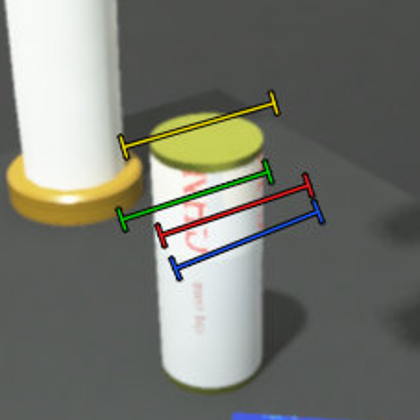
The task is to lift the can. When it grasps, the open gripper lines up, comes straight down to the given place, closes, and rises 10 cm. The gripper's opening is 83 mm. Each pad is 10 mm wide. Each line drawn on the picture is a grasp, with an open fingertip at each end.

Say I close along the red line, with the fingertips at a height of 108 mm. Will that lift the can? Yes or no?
No
